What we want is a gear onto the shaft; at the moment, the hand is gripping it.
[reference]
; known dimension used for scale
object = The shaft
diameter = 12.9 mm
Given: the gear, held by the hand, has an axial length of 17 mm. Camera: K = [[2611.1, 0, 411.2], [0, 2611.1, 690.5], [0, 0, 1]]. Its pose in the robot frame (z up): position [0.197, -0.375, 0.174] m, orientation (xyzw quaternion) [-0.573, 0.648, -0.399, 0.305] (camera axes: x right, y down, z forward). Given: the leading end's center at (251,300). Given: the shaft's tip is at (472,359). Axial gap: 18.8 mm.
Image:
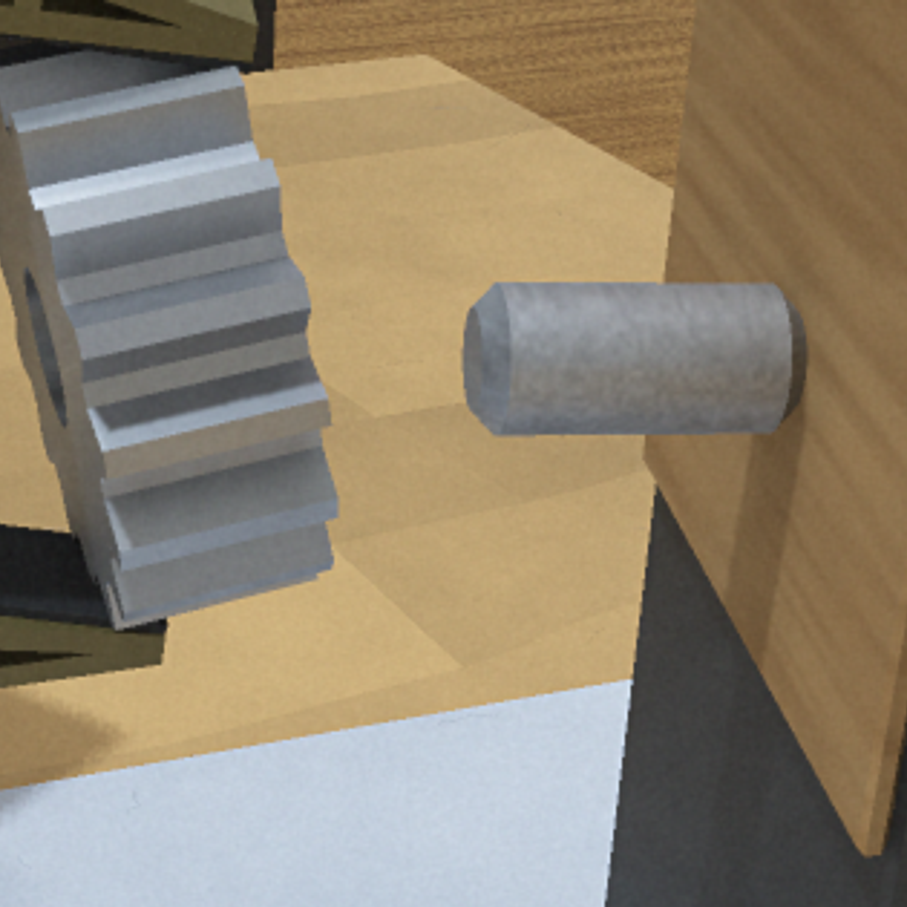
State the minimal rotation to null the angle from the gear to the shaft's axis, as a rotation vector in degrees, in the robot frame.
[10, 0, -9]
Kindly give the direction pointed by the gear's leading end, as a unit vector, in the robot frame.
[0.15, -0.97, 0.18]
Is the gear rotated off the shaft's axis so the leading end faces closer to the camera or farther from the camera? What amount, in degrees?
farther, 4 degrees
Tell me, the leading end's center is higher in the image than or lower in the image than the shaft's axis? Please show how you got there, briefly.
Leading end at (251,300), shaft at (472,359)
Gap along the axis ≈ 18.8 mm
Pushed straight on, it lands at (474,301)
Its miss has a component of 58.6 px up in the image
Scale that way ≈ 12.02 px/mm
Offset = 58.6 / 12.02 = 4.9 mm
Answer: higher
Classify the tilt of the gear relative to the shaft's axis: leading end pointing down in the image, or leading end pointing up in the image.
up
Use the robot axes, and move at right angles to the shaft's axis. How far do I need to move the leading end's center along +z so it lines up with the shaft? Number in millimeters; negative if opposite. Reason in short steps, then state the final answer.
Move down in the image ≈ 4.9 mm, along [-0.38, 0.00, -0.93]
Move farther from the camera ≈ 0.9 mm, along [0.93, 0.00, -0.38]
z: 4.9 × -0.93 + 0.9 × -0.38 = -4.9 mm
Answer: -4.9
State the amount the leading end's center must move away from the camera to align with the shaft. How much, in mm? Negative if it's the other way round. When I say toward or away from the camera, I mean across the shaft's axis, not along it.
0.9
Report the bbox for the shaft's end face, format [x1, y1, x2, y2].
[462, 306, 482, 412]
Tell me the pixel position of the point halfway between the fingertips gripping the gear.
(203,328)
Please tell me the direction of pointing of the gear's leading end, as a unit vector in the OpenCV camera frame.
[0.95, -0.25, 0.20]
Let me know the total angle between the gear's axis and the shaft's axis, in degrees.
13 degrees
